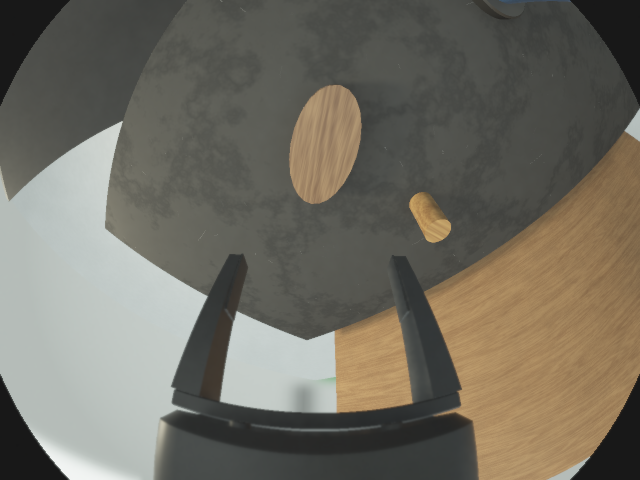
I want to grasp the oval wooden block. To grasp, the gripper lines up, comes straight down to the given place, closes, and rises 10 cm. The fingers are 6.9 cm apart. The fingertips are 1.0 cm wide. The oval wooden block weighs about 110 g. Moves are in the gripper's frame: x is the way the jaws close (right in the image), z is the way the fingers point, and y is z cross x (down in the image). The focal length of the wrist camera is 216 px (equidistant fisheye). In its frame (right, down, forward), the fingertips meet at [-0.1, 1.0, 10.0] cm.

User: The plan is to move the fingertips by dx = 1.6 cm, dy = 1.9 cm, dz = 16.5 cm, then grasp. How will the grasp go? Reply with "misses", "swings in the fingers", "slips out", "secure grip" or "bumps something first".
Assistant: bumps something first

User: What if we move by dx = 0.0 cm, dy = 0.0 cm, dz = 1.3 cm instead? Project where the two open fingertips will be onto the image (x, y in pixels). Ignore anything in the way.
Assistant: [251, 242] and [383, 243]

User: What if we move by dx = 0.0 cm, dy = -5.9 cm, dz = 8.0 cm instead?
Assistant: [266, 105] and [372, 107]

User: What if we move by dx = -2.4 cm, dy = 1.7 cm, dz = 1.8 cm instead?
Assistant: [223, 255] and [335, 258]

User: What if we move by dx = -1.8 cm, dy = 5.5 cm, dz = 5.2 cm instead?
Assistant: [255, 257] and [338, 259]

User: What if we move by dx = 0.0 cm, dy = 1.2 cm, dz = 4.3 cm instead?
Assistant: [265, 223] and [370, 224]

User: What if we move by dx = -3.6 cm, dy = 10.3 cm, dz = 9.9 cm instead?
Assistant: [257, 255] and [316, 256]

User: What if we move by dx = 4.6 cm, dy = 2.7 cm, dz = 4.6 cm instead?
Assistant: [334, 238] and [423, 239]

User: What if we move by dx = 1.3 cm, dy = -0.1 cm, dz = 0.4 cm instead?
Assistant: [272, 253] and [411, 254]
